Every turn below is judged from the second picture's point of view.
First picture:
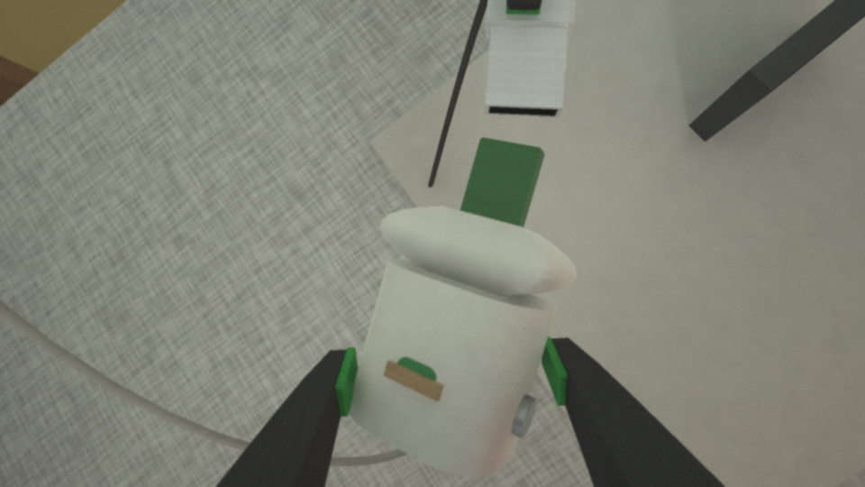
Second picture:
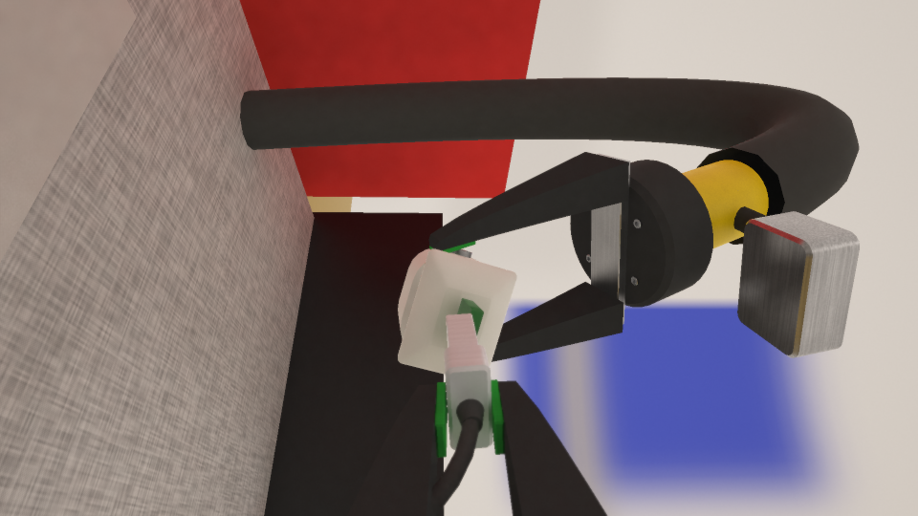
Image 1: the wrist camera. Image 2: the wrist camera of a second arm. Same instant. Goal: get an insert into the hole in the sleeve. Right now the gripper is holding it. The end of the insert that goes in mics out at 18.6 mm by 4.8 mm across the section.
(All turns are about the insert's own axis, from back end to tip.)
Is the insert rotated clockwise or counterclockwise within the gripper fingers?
Clockwise
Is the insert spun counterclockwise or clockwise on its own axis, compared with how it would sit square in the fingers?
Clockwise
